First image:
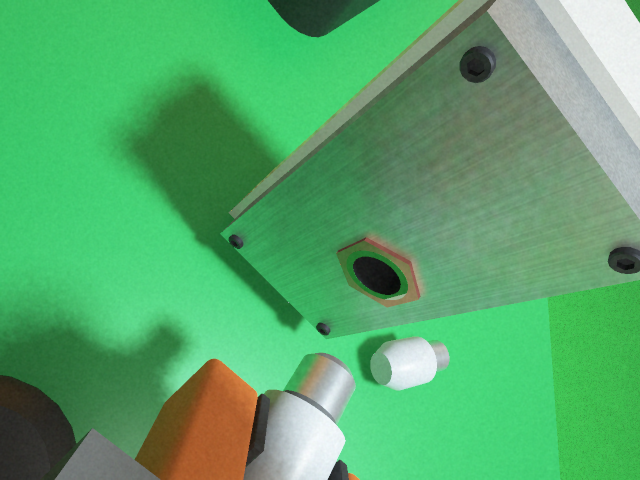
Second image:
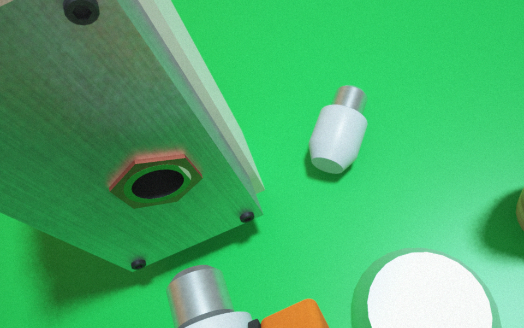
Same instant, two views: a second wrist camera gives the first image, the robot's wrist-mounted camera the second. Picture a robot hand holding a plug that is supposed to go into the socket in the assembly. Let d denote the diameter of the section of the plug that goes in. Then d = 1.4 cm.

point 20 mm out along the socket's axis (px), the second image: [174, 250]
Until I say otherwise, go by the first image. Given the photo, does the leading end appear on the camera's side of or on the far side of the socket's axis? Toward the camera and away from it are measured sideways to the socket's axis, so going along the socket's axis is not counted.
far side
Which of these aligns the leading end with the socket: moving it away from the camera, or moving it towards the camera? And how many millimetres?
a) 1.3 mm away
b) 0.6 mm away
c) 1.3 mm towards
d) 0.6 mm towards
c
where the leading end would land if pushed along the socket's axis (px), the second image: [168, 180]
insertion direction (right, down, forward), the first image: [0.51, -0.64, 0.57]
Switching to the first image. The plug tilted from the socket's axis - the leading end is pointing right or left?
left
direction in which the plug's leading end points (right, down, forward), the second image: [-0.34, -0.78, 0.53]
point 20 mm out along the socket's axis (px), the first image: [340, 332]
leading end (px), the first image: [332, 365]
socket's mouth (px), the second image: [158, 184]
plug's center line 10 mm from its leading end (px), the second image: [203, 314]
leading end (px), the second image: [192, 274]
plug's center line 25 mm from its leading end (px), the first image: [276, 466]
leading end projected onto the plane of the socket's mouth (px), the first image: [383, 283]
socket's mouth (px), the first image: [376, 276]
